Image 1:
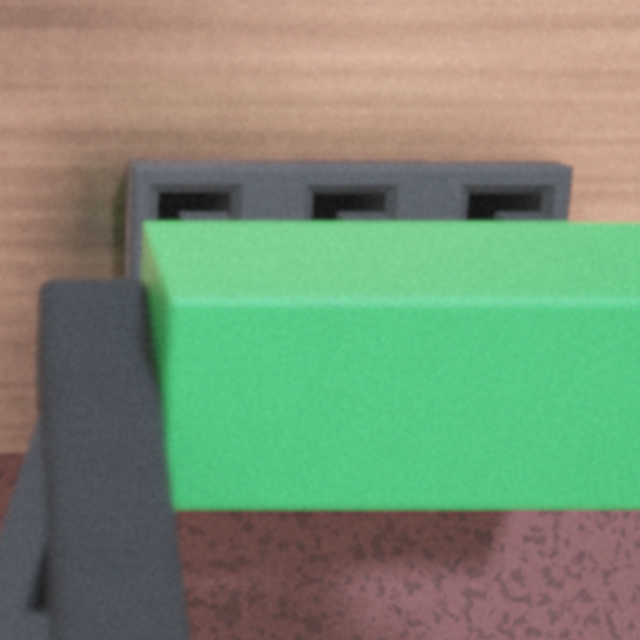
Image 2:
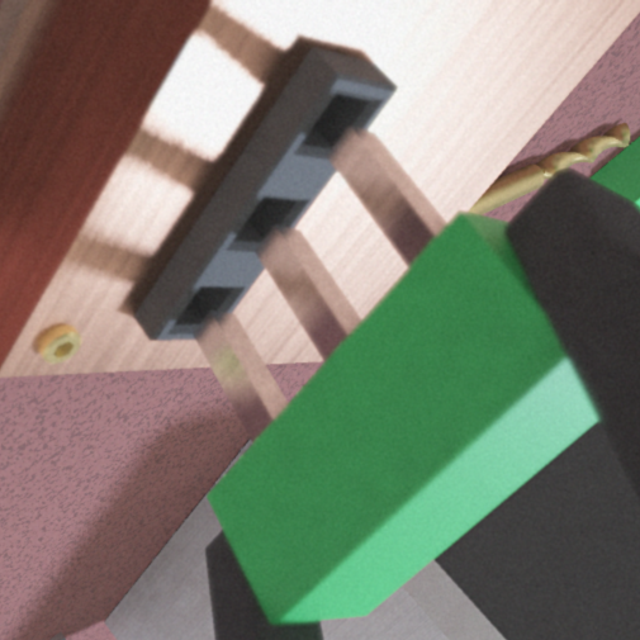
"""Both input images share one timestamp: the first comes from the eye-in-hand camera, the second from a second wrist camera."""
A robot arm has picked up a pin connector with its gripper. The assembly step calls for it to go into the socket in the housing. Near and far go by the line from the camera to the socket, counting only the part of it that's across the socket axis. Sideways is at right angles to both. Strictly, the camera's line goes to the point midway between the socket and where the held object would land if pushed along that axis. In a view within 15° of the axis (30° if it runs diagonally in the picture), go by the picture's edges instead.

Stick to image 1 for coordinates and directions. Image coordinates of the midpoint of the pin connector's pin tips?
(358, 235)
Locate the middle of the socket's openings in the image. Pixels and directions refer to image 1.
(349, 230)
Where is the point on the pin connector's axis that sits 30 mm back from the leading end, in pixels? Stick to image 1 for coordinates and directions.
(475, 385)
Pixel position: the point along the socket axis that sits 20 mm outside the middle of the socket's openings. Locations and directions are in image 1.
(415, 276)
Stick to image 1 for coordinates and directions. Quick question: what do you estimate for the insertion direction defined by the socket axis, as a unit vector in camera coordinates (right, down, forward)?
[0.02, -0.26, 0.97]
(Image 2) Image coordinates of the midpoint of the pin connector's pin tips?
(277, 240)
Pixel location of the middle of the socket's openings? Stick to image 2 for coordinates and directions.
(268, 225)
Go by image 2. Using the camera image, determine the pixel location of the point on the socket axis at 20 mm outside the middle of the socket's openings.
(384, 366)
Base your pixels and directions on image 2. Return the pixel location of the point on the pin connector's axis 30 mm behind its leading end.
(430, 473)
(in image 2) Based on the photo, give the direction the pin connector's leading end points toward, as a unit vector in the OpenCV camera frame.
[-0.34, -0.78, 0.53]
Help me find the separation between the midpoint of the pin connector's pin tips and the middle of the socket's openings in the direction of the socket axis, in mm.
2.1 mm
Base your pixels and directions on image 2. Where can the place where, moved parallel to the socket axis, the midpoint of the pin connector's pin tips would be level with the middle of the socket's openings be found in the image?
(266, 227)
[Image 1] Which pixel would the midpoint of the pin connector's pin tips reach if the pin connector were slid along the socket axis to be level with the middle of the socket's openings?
(352, 231)
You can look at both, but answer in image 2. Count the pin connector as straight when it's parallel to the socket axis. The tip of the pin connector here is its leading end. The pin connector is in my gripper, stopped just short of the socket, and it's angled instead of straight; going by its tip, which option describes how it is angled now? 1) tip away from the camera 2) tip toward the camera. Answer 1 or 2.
1
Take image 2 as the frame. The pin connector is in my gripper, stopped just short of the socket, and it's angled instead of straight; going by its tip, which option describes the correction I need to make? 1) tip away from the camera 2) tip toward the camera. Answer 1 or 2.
2
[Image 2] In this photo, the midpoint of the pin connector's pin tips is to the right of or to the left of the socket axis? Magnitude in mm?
left, 0.3 mm
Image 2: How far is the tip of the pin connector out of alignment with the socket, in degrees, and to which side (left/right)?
5 degrees, right
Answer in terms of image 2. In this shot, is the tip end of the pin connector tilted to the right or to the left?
It's tilted to the right.
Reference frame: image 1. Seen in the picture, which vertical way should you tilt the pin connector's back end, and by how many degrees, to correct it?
Up, 8°
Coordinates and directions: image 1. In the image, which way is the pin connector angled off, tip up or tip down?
Tip up
